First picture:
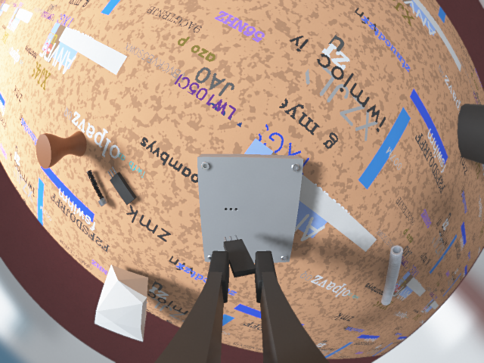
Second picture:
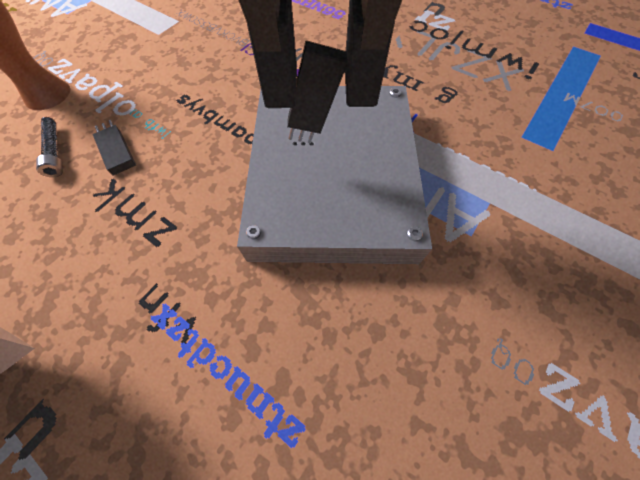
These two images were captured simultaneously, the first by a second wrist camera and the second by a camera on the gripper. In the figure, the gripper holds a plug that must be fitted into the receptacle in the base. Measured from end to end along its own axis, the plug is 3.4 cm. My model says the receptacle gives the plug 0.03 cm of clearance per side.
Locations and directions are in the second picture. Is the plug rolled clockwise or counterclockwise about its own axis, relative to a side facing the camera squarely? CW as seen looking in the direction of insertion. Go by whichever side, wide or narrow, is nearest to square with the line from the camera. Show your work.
Across its leading end, its midline runs from [288, 138] to [310, 142]
Square to the camera, that would run from [288, 136] to [310, 144]
So it's rolled about 11° counterclockwise
Answer: Counterclockwise

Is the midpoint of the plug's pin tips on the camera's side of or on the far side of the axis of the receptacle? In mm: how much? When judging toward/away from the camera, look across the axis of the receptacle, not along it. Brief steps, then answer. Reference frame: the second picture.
The second picture: leading end at [299, 140], receptacle at [303, 143]
The first picture: leading end at [230, 236], receptacle at [231, 209]
Let g be the gap along the axis, d the offset away from the second picture's camera, and s the offset to the right in the second picture
s ≈ -1.4 mm
In the second picture it looks 1.2 mm out along the axis: 0.69 g + 0.73 d + 0.01 s = 1.2
In the first picture it looks 17.6 mm out along the axis: 0.42 g - 0.88 d - 0.2 s = 17.6
Solving: g = 15.0 mm, d = -12.5 mm
Answer: 12.5 mm to the camera's side

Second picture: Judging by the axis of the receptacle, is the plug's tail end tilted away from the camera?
No

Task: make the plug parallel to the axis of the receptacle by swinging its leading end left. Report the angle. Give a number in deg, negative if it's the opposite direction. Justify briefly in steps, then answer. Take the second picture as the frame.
Leading end at [299, 140]
30 mm back along its center line: [322, 64]
If it were straight, that would be at [292, 58]
The difference has a component of 30.1 px right
At about 3.71 px/mm, that's 30.1 / 3.71 = 8.1 mm
Its tail end leans asin(8.1 / 30) = 16° that way, so its leading end points left
Answer: -16

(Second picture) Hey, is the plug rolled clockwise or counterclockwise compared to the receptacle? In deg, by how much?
1 deg counterclockwise
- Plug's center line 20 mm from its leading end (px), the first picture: [238, 256]
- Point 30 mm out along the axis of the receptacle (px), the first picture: [228, 232]
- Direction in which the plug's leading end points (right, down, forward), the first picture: [-0.27, -0.30, 0.91]
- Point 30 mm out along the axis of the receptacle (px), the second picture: [298, 78]
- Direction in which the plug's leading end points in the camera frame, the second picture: [-0.25, 0.38, 0.89]
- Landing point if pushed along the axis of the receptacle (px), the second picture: [302, 167]
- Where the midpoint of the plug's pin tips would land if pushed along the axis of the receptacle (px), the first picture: [231, 225]

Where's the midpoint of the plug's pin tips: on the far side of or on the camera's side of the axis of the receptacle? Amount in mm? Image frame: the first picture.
12.5 mm to the far side

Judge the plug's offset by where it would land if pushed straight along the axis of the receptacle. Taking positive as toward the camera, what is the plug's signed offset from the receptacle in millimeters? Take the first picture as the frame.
-12.5 mm
